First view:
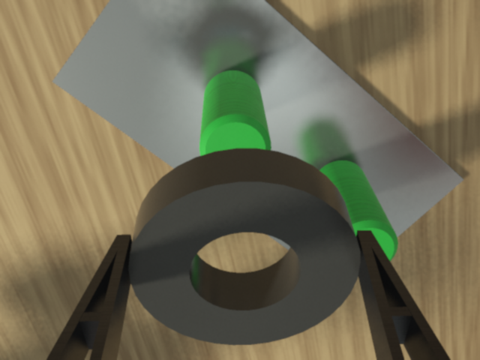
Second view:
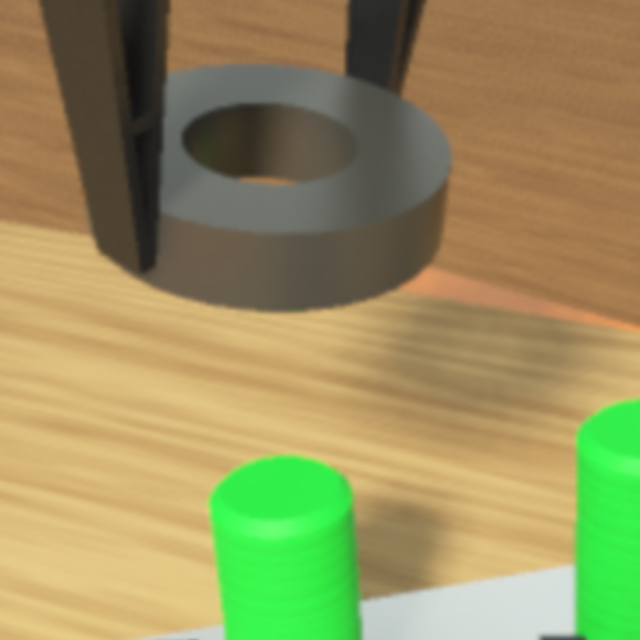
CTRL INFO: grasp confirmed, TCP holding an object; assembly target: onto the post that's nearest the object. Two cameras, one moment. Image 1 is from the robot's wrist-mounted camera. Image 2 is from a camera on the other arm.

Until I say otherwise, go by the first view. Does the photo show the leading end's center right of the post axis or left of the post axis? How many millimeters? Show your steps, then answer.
Leading end at [242, 236], post at [235, 150]
Gap along the axis ≈ 47.2 mm
Pushed straight on, it lands at [237, 155]
Its miss has a component of 1.9 px right
Scale that way ≈ 3.09 px/mm
Offset = 1.9 / 3.09 = 0.6 mm
=> Right, 0.6 mm

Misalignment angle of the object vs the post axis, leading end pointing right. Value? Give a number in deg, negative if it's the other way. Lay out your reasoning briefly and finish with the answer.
Leading end at [242, 236]
10 mm back along its center line: [244, 265]
If it were straight, that would be at [244, 260]
The difference has a component of 0.2 px right
At about 4.34 px/mm, that's 0.2 / 4.34 = 0.0 mm
Its tail end leans asin(0.0 / 10) = 0° that way
=> 0

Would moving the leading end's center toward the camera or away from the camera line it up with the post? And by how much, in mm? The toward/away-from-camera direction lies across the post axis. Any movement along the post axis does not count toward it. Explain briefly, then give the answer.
The first view: leading end at [242, 236], post at [235, 150]
The second view: leading end at [265, 218], post at [279, 487]
Let g be the gap along the axis, d the offset away from the first view's camera, and s the offset to the right in the first view
s ≈ 0.6 mm
In the first view it looks 21.2 mm out along the axis: 0.42 g + 0.91 d = 21.2
In the second view it looks 39.5 mm out along the axis: 0.84 g - 0.34 d + 0.41 s = 39.5
Solving: g = 47.3 mm, d = 1.5 mm
=> Toward, 1.5 mm

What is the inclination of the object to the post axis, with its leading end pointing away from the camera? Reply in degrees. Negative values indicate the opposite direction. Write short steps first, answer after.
If it were straight, the object would be seen about 34° from end-on
It's seen about 43° from end-on
Its tail end leans 43 - 34 = 9° away from the camera, so its leading end points toward the camera
=> -9
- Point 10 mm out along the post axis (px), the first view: [236, 164]
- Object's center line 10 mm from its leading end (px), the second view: [269, 157]
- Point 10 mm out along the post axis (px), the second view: [274, 434]
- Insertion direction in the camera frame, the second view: [0.06, 0.85, 0.53]
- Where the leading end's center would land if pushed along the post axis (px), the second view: [290, 488]
